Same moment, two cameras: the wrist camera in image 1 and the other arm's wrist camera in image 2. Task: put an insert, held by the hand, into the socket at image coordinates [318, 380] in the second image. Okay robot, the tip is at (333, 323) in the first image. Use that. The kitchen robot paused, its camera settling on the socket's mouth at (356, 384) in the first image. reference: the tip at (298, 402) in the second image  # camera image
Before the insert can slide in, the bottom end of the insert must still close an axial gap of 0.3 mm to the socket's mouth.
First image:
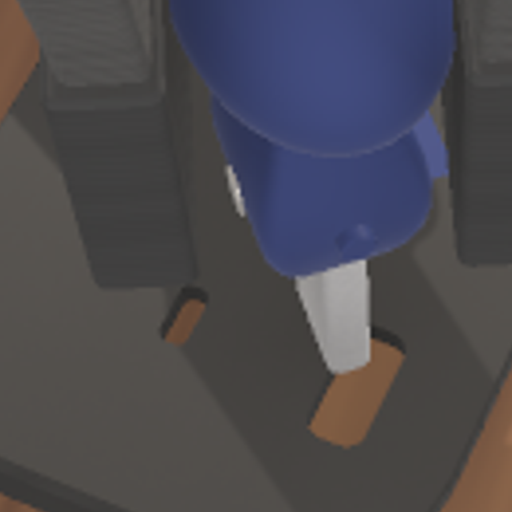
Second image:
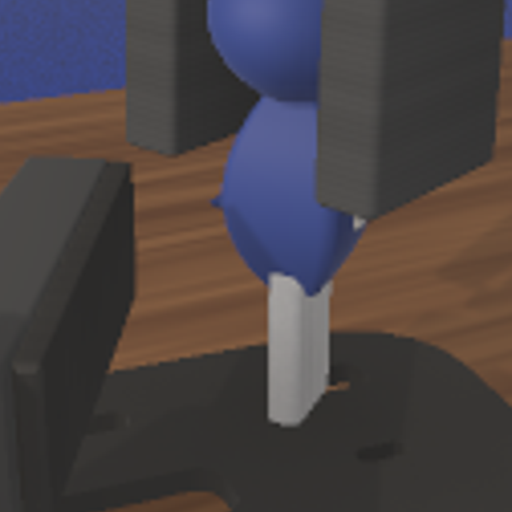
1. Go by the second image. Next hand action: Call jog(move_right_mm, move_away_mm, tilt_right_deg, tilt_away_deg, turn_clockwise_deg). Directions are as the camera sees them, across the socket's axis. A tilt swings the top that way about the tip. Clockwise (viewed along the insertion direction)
jog(2.4, 6.1, 1, 2, 44)

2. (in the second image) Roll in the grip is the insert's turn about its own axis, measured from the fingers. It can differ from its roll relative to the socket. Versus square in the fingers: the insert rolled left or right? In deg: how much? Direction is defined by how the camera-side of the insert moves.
Right, 15°

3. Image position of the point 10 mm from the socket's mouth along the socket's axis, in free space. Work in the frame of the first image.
(354, 335)

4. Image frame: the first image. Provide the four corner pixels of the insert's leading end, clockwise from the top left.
(295, 283), (335, 271), (372, 363), (331, 376)

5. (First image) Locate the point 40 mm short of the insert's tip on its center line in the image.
(314, 67)

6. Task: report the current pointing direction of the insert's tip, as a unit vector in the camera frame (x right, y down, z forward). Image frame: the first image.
[-0.03, 0.40, 0.92]

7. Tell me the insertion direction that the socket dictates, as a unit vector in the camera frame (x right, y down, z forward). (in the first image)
[-0.03, 0.37, 0.93]

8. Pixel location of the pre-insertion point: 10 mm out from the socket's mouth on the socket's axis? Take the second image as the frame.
(321, 308)

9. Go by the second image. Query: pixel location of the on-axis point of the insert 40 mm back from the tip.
(304, 92)

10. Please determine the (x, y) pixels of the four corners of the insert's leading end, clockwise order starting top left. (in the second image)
(299, 378), (329, 385), (296, 427), (266, 420)

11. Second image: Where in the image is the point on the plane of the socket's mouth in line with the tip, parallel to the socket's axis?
(298, 404)

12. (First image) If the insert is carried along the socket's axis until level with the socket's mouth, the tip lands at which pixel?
(333, 324)
